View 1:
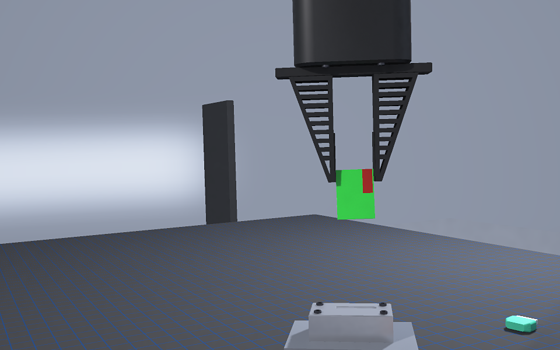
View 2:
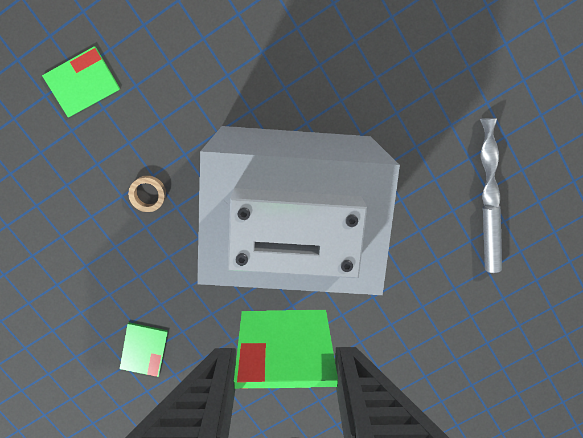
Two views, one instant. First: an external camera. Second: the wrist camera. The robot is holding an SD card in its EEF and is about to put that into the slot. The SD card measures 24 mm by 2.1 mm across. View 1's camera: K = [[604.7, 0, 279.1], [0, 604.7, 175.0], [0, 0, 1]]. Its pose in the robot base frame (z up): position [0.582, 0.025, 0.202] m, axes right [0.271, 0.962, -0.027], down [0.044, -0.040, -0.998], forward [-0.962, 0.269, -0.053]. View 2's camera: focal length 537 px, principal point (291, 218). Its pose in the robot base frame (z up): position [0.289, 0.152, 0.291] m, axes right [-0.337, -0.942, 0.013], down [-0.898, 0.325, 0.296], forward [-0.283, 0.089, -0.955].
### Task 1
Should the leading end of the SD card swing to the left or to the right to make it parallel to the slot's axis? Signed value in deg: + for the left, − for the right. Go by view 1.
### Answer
1.1

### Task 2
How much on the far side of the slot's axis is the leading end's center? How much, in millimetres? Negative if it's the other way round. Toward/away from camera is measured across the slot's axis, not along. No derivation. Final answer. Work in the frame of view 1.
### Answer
-2

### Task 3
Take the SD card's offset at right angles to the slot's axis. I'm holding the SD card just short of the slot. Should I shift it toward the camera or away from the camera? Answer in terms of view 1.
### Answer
I should shift it away from the camera.

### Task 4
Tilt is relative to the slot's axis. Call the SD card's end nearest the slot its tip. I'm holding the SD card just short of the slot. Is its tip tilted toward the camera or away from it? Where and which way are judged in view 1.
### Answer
Toward the camera.

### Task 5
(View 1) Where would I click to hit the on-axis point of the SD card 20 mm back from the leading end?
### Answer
(355, 188)

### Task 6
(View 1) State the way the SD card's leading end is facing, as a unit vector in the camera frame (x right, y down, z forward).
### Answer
[0.04, 1.00, 0.00]

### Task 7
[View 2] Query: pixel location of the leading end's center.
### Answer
(284, 313)

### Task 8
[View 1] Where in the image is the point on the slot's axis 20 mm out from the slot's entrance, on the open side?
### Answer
(355, 277)

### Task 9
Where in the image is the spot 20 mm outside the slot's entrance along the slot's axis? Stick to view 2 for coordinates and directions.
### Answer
(287, 268)

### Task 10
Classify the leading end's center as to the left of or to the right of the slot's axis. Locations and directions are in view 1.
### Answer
Right

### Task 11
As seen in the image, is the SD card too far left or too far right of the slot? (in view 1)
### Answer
Too far right

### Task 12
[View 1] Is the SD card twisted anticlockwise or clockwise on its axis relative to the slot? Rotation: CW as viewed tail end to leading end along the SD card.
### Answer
Anticlockwise

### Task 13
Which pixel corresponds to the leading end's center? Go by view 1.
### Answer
(356, 219)

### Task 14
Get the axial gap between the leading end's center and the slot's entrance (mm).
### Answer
58 mm

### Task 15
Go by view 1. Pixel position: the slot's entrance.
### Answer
(356, 307)

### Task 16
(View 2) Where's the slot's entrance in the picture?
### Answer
(287, 248)

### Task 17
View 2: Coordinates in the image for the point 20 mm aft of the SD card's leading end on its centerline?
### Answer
(285, 354)

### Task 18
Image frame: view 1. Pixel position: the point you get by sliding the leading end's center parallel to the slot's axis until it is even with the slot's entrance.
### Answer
(358, 308)

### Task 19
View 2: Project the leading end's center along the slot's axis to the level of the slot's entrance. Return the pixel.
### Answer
(284, 243)
